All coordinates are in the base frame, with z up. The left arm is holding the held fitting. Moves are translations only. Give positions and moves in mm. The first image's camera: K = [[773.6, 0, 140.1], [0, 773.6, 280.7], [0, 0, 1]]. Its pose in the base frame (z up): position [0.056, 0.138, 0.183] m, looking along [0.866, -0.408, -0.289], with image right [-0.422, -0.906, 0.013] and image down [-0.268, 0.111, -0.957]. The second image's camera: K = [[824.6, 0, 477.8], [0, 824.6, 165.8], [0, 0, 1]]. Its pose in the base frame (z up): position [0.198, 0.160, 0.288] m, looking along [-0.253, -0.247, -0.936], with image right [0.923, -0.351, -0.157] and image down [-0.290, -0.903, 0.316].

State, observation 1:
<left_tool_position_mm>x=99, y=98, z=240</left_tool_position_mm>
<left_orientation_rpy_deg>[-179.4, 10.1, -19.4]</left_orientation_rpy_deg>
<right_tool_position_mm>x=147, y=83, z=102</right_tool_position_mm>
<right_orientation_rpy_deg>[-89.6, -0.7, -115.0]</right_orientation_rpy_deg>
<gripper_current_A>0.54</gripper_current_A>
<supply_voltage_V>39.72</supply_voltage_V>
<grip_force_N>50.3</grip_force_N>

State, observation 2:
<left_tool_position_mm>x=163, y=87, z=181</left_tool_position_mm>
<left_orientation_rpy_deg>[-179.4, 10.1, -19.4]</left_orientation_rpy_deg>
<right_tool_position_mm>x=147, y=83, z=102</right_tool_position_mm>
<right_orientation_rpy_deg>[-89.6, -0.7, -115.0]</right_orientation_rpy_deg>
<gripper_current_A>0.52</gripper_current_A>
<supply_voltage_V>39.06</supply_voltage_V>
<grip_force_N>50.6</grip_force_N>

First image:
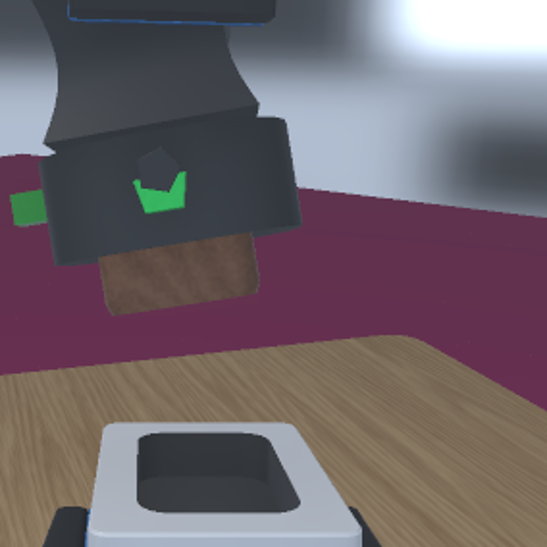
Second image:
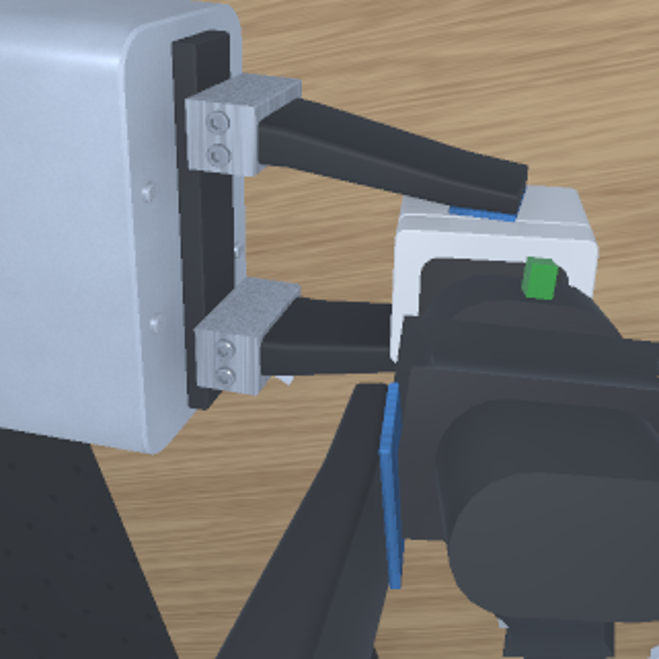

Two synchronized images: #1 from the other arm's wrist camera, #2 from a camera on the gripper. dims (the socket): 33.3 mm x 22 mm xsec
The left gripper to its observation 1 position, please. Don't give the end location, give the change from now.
x=-64, y=11, z=59

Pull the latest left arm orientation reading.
[-179.4, 10.1, -19.4]
